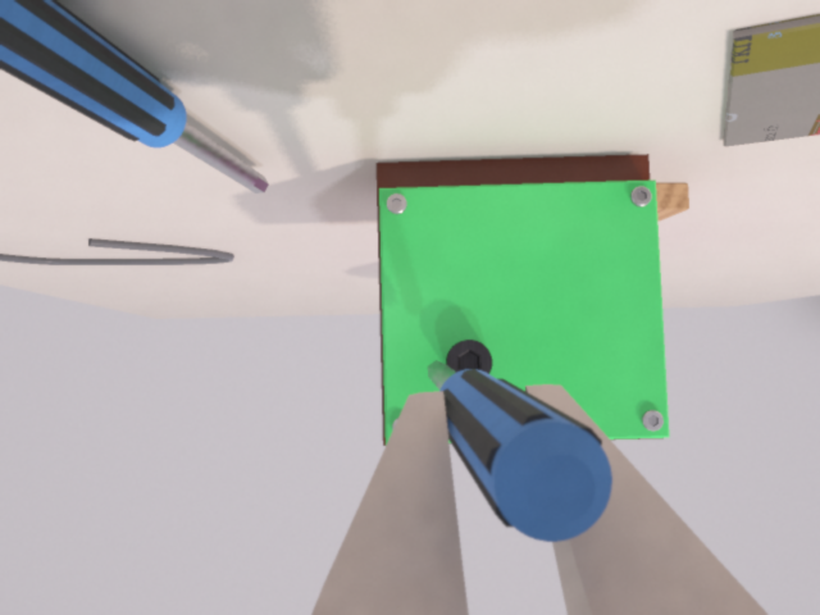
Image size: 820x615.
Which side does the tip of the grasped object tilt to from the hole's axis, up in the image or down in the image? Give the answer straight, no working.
Up

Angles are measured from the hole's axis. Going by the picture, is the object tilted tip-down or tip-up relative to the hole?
tip-up

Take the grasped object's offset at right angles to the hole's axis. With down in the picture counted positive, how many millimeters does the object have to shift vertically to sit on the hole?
-2.4 mm

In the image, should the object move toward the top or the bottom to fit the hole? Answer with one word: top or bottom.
top
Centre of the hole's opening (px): (469, 362)
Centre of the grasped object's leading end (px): (436, 370)
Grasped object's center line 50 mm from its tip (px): (460, 393)
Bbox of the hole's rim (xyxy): [459, 351, 479, 373]
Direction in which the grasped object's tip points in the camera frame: [-0.07, -0.01, 1.00]
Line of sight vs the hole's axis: 4°

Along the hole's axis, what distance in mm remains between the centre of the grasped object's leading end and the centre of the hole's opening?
Can't tell exactly from nearly end-on: probably 0 to 13 mm. A look from the side would help.
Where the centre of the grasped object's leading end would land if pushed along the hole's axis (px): (436, 370)
